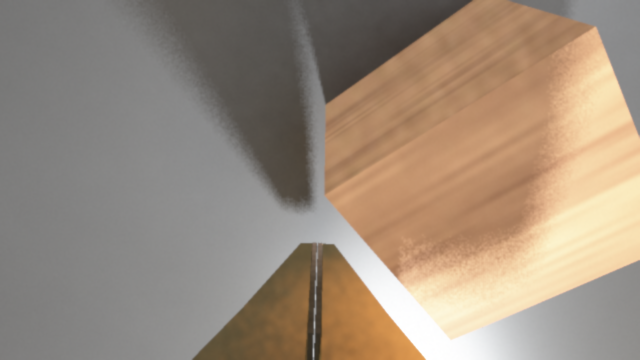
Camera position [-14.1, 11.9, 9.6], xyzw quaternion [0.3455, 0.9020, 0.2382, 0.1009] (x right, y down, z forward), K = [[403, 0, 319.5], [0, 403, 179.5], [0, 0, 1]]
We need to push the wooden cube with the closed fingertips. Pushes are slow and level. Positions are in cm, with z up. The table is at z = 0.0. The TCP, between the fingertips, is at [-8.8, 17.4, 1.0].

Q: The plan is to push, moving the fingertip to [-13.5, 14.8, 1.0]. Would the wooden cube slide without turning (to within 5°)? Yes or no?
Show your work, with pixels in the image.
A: The push goes from [316, 264] to [396, 85].
In the image, it goes mostly up.
The center of mass is at [467, 159]. Projected to the push's height, it's at [453, 138].
The push's line passes left of the center of mass.
Pushing up, left of the center of mass, turns it clockwise.
Answer: No
